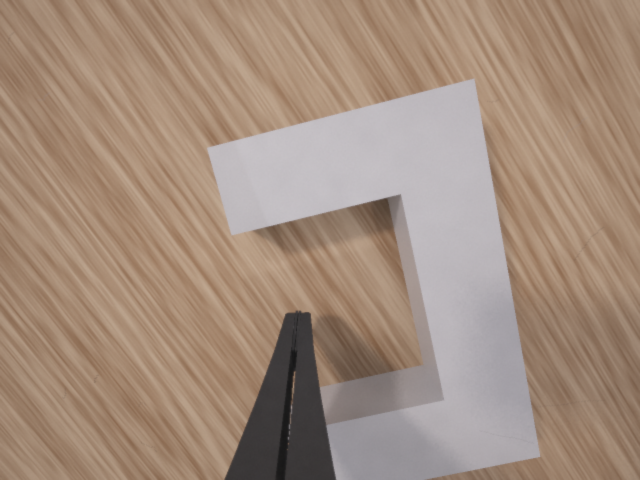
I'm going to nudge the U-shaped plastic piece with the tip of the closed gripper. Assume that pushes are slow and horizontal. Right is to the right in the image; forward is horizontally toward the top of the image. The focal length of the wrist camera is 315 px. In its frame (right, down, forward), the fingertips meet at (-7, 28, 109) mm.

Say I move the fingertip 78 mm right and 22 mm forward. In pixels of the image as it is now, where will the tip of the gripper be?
(532, 259)

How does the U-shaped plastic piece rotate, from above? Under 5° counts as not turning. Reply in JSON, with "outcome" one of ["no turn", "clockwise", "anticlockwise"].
{"outcome": "no turn"}

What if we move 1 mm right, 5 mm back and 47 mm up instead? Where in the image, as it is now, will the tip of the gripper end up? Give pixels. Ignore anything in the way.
(286, 433)
